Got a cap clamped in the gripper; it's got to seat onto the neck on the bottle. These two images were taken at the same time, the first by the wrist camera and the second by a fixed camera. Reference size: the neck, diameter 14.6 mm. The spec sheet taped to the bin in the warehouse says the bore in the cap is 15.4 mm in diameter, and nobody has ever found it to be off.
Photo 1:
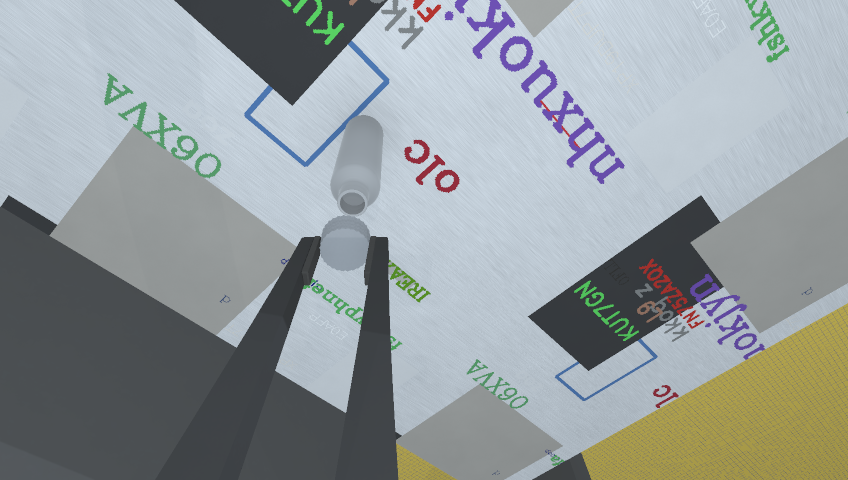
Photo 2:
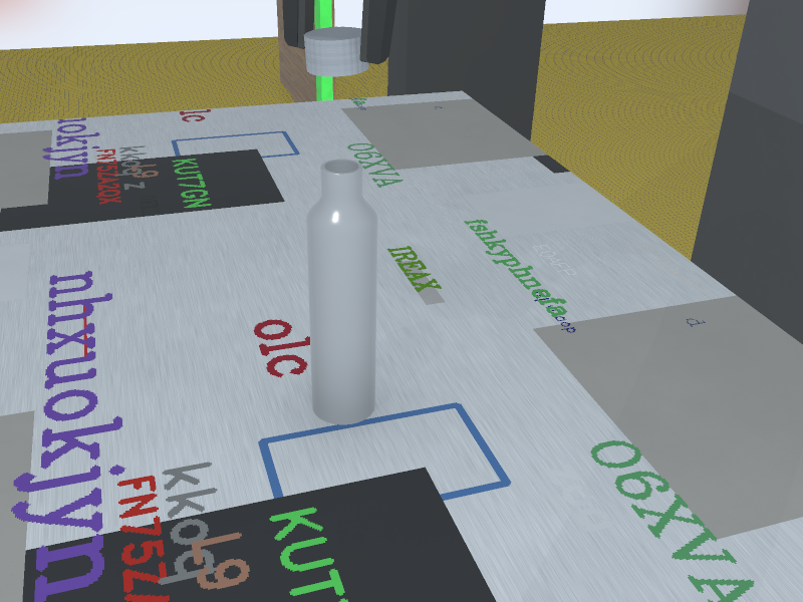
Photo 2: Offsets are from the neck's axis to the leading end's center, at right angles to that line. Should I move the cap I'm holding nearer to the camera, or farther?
I should move it farther.

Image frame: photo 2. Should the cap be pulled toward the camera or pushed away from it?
pushed

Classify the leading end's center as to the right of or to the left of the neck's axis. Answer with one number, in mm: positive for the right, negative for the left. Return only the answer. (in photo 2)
-0.9

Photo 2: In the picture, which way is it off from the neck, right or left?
left

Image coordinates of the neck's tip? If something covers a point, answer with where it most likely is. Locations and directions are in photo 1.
(352, 203)

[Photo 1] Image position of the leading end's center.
(346, 236)

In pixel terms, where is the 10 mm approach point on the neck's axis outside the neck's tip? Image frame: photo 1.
(350, 213)

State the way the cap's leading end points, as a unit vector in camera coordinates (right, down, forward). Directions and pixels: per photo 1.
[-0.11, -0.50, 0.86]

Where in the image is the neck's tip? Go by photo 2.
(341, 166)

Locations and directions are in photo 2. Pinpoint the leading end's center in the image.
(337, 68)

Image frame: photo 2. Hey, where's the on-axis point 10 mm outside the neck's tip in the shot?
(341, 138)

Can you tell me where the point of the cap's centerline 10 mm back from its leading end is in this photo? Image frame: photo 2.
(335, 36)

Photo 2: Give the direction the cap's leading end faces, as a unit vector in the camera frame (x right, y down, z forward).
[0.03, 0.87, 0.50]

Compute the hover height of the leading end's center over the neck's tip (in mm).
33.9 mm

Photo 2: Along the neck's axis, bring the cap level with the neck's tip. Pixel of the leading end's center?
(338, 167)

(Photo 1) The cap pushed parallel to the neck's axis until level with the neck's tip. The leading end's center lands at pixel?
(352, 200)
